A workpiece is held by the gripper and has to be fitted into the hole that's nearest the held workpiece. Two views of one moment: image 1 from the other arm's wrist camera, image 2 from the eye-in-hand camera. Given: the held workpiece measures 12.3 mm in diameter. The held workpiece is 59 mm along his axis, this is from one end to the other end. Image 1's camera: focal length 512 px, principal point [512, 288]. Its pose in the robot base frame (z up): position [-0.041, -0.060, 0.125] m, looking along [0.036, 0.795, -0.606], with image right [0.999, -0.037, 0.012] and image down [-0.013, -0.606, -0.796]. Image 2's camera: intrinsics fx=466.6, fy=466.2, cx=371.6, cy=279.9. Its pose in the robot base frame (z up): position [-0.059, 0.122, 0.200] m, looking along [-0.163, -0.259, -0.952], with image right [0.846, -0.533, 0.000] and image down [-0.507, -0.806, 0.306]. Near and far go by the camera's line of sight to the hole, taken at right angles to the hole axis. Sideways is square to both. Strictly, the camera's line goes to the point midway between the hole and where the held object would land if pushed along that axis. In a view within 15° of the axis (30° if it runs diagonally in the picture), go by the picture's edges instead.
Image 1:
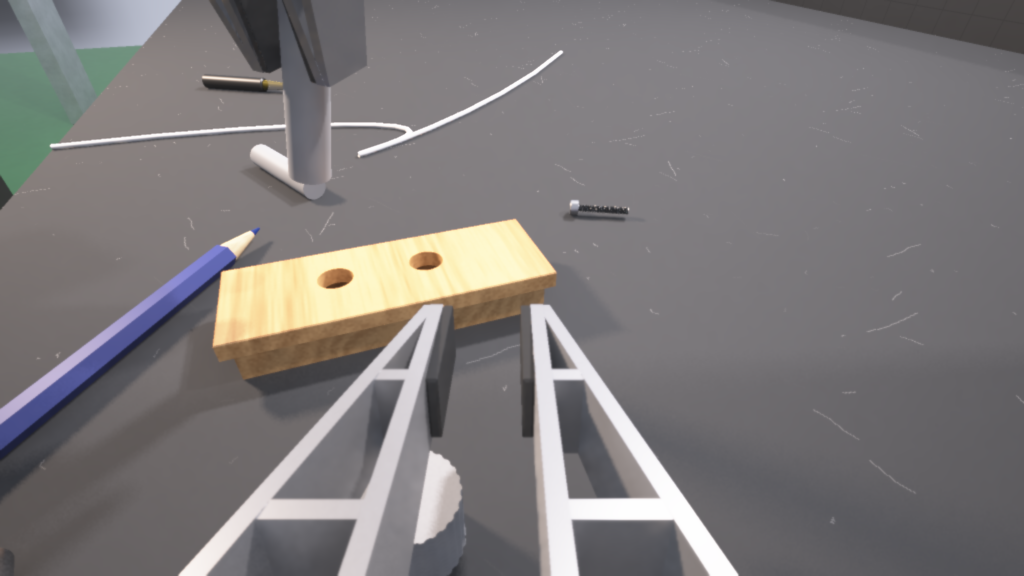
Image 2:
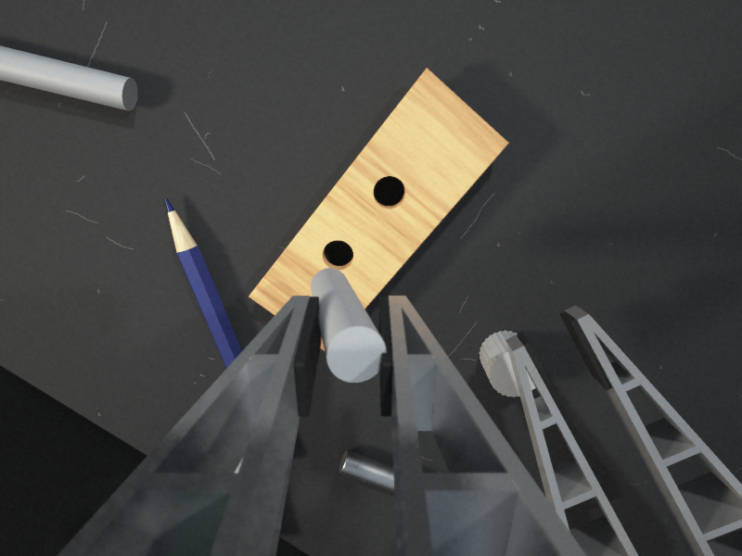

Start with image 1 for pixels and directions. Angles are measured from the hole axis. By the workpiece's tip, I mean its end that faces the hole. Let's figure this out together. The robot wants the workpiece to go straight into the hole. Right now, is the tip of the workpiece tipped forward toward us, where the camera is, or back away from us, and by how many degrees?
Back away from us, 6 degrees.
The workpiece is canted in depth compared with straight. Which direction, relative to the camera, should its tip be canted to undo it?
Toward the camera
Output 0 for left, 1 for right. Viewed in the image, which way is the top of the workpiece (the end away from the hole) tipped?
1
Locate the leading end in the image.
[310, 174]
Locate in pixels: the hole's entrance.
[335, 278]
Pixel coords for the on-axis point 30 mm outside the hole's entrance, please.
[316, 202]
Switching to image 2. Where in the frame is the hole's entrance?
[338, 255]
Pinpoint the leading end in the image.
[329, 286]
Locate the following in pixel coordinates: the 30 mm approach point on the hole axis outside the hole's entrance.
[331, 277]
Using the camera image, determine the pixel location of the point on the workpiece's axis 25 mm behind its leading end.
[338, 307]
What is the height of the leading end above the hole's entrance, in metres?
0.039
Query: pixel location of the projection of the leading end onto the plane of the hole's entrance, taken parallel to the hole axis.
[337, 255]
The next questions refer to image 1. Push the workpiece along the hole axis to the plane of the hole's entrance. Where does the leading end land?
[335, 278]
